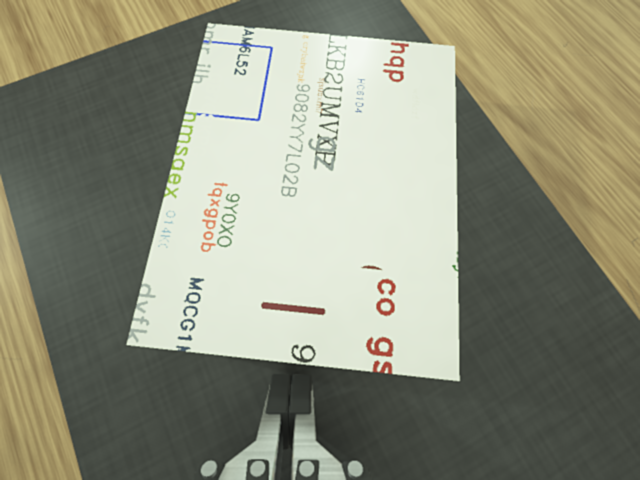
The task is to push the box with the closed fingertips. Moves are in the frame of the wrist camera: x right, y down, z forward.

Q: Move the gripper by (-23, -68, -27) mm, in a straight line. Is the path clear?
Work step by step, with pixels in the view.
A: Path of the gripper's tip: (292, 392) to (220, 234)
Height above the table: 10 mm to 54 mm
After 9 mm, a finger hits the box at (302, 359).
Answer: No.

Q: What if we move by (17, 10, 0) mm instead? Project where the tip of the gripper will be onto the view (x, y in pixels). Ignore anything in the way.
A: (331, 416)

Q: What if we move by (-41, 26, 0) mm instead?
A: (197, 452)

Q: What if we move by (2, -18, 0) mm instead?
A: (297, 351)

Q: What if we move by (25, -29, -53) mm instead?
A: (366, 379)

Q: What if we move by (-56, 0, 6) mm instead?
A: (170, 386)
